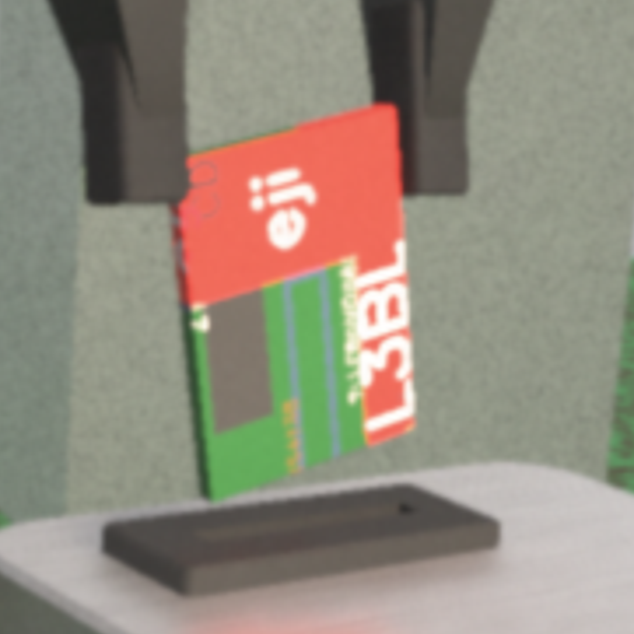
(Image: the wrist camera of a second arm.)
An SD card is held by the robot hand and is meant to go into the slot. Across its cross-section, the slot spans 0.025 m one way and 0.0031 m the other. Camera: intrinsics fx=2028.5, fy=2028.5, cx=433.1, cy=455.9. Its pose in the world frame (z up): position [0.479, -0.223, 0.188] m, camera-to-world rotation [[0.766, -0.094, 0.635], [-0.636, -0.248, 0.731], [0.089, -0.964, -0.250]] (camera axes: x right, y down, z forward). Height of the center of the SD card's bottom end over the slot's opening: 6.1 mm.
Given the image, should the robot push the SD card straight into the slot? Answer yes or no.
No. Swing the SD card's top 8° to the right and 9° away from the viewer, pivoting on its bottom. Shift the SD card 1 mm away from the viewer. Then guide it straight in.

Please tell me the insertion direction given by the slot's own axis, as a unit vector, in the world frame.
[0.00, 0.00, -1.00]

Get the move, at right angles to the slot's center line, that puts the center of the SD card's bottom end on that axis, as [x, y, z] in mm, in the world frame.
[0.8, 0.5, 0.0]

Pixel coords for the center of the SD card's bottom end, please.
[309, 462]

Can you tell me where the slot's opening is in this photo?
[308, 521]

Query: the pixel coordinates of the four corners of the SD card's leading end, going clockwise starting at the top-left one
[199, 498], [398, 423], [412, 428], [212, 505]

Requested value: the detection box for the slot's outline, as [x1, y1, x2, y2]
[189, 502, 419, 541]

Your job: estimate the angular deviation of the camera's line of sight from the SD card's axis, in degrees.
67°

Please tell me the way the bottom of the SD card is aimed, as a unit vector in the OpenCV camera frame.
[0.05, 0.92, 0.40]

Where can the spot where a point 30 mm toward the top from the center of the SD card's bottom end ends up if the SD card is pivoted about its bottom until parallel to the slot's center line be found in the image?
[333, 145]

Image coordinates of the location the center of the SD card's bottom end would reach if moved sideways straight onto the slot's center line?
[313, 460]

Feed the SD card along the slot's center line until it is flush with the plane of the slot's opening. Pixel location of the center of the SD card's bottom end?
[305, 523]
